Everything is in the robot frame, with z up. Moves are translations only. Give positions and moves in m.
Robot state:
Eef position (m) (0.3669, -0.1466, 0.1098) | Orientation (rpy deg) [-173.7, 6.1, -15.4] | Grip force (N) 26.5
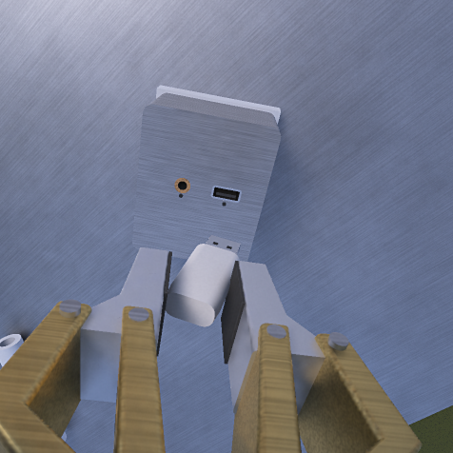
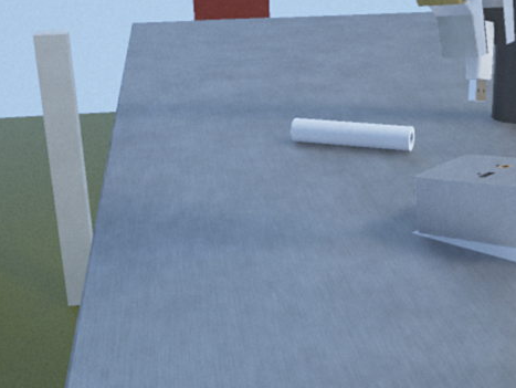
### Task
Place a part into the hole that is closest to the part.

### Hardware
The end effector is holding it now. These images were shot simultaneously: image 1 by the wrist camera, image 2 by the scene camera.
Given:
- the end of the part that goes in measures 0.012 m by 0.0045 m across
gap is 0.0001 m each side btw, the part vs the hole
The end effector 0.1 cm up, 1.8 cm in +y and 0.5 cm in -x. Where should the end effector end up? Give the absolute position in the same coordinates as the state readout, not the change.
(0.3619, -0.1286, 0.1108)
